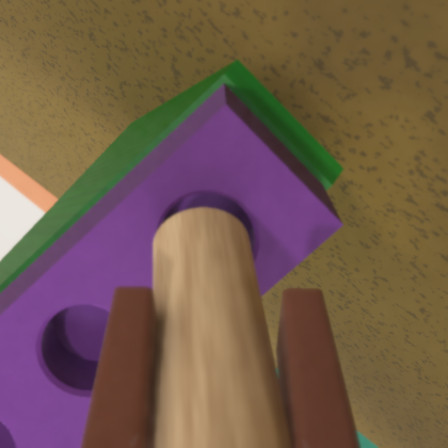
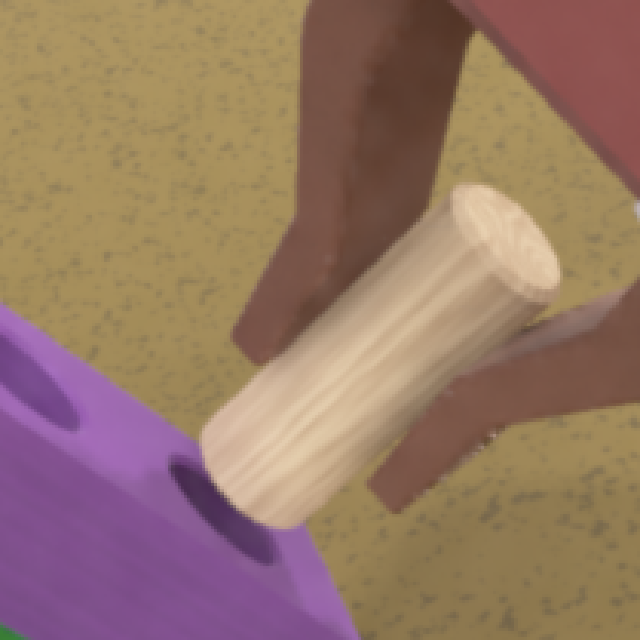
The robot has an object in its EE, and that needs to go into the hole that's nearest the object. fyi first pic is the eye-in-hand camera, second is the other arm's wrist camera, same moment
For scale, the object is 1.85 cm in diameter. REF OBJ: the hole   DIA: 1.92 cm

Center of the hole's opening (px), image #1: (207, 240)
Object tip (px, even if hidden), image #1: (200, 241)
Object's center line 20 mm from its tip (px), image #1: (209, 327)
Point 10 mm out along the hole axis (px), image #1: (206, 263)
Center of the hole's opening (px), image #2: (225, 510)
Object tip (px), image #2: (250, 477)
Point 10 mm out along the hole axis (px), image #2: (276, 459)
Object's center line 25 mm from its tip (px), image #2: (370, 367)
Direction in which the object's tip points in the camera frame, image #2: [-0.69, 0.55, 0.47]
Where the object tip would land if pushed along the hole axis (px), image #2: (224, 503)
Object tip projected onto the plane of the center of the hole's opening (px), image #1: (201, 230)

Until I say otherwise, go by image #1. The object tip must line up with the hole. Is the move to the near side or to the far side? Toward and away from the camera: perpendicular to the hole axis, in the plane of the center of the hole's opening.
Far side

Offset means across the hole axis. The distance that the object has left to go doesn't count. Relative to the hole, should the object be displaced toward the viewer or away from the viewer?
Away from the viewer

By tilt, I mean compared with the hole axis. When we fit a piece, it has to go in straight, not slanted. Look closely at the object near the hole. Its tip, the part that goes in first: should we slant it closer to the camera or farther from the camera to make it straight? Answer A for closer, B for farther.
B

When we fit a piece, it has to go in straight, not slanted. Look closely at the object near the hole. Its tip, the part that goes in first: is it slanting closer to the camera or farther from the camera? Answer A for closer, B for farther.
A

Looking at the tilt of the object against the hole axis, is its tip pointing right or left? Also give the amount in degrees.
6.0 deg left
